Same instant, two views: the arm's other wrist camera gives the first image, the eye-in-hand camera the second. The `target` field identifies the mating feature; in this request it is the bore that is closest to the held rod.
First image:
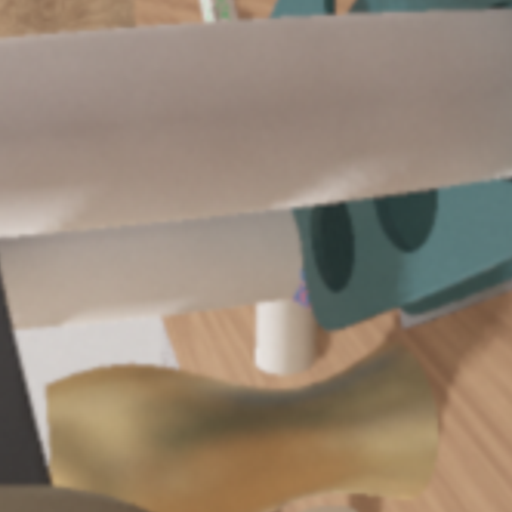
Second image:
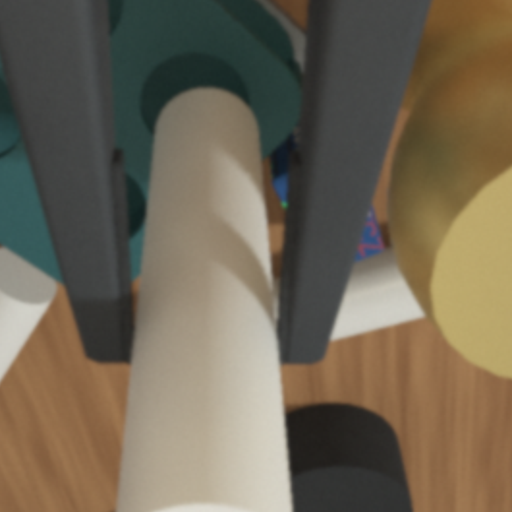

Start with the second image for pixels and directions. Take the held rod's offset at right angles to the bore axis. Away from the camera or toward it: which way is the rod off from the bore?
away
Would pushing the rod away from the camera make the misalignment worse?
Yes
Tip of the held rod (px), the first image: (283, 250)
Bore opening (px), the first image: (331, 238)
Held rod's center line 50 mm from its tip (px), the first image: (76, 273)
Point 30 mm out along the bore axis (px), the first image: (212, 254)
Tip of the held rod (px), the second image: (206, 136)
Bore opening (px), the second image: (194, 105)
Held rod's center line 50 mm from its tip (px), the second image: (205, 268)
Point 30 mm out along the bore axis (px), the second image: (192, 170)
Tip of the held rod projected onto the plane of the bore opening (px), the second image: (207, 112)
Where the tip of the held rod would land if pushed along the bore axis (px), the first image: (326, 244)
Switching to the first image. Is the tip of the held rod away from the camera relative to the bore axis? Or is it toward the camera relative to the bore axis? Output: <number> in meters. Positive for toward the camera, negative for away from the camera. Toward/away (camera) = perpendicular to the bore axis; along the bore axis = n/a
-0.003
